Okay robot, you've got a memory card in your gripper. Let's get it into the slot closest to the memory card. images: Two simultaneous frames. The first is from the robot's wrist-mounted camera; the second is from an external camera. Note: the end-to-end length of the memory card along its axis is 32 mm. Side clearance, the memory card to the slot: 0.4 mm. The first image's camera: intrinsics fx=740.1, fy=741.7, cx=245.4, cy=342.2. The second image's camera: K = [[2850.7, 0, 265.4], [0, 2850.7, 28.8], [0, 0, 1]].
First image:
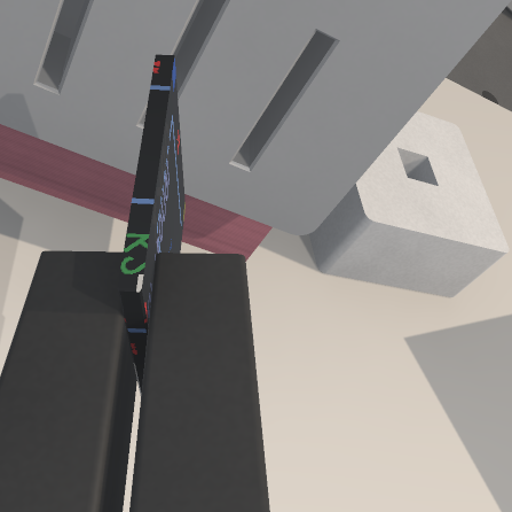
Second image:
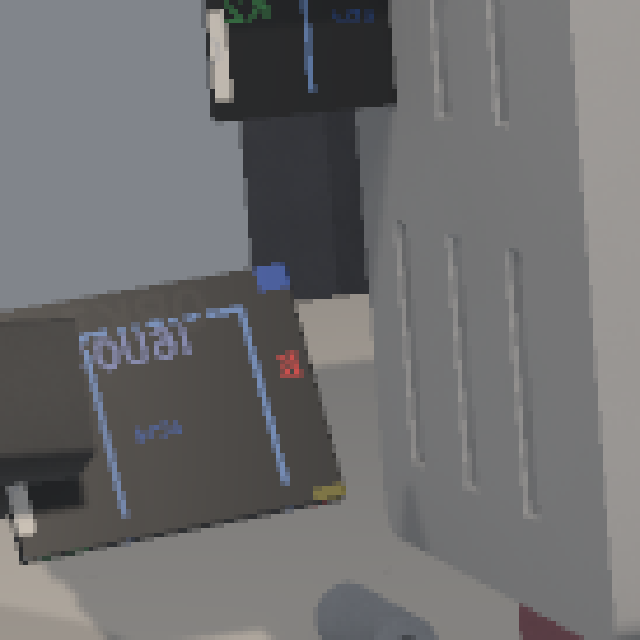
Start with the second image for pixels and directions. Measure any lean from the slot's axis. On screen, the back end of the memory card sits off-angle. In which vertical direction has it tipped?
Down
